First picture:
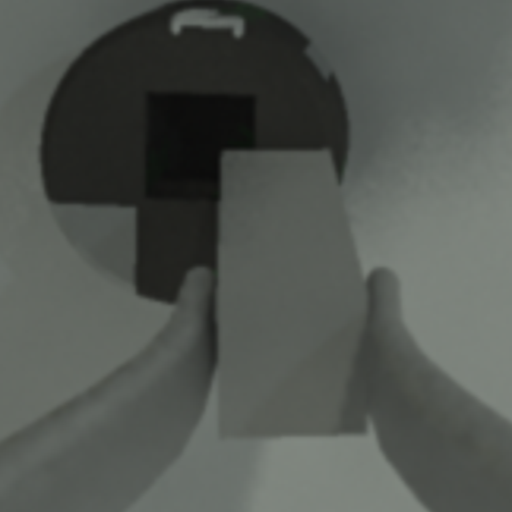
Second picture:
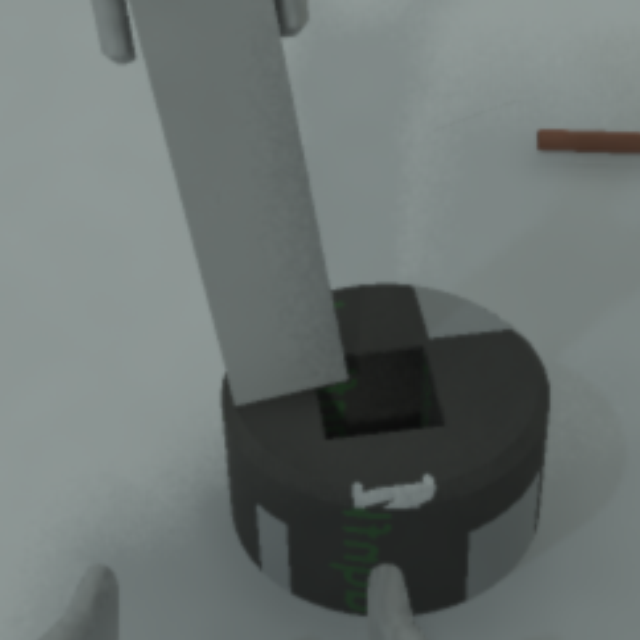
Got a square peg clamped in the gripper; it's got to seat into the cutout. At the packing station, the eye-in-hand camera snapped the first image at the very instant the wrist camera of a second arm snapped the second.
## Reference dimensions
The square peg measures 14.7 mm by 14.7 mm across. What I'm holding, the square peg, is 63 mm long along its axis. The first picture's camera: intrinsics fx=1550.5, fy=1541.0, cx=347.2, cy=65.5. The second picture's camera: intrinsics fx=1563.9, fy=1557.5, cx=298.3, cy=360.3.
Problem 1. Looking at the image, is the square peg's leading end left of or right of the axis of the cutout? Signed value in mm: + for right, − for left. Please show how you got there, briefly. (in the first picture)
Leading end at [276, 202], cutout at [199, 147]
Gap along the axis ≈ 1.3 mm
Pushed straight in, it lands at [277, 200]
Its miss has a component of 77.4 px right
Scale that way ≈ 7.19 px/mm
Offset = 77.4 / 7.19 = 10.8 mm
Answer: 10.8

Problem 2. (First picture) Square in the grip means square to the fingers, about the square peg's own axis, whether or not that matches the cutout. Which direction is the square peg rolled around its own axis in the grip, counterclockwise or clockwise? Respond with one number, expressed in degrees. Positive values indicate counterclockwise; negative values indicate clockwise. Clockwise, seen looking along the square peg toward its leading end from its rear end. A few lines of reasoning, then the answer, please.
Across its leading end, its midline runs from [222, 203] to [329, 201]
Square in the fingers, that would run from [222, 203] to [329, 201]
So it's rolled about 0°
Answer: 0

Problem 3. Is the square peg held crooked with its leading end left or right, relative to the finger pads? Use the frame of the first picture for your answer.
Left

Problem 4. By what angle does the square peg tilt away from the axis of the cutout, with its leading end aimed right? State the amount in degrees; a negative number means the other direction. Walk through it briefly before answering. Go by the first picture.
Leading end at [276, 202]
50 mm back along its center line: [288, 322]
If it were straight, that would be at [229, 303]
The difference has a component of 58.2 px right
At about 9.42 px/mm, that's 58.2 / 9.42 = 6.2 mm
Its rear end leans asin(6.2 / 50) = 7° that way, so its leading end points left
Answer: -7

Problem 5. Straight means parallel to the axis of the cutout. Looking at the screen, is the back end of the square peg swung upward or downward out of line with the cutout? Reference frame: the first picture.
downward

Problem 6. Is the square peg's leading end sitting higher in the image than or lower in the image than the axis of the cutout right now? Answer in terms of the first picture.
Lower

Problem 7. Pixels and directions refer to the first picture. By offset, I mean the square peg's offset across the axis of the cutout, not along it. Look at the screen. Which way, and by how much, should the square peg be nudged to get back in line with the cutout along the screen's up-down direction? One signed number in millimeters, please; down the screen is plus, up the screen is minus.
-7.4 mm
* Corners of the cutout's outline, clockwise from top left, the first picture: [146, 91], [254, 96], [251, 202], [144, 197]
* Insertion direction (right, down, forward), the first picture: [0.05, -0.13, 0.99]
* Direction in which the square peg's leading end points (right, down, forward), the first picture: [-0.07, -0.17, 0.98]
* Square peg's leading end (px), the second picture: [282, 357]
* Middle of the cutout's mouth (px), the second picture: [375, 390]
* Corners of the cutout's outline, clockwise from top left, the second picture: [309, 359], [422, 346], [445, 424], [326, 438]
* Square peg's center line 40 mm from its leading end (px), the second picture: [222, 92]
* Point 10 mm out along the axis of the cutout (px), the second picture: [375, 331]
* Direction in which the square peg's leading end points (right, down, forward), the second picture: [0.17, 0.75, 0.64]
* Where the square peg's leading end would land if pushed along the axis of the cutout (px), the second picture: [283, 364]

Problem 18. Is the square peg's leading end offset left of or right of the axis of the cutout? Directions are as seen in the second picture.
Left

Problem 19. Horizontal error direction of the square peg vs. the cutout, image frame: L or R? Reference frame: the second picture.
L
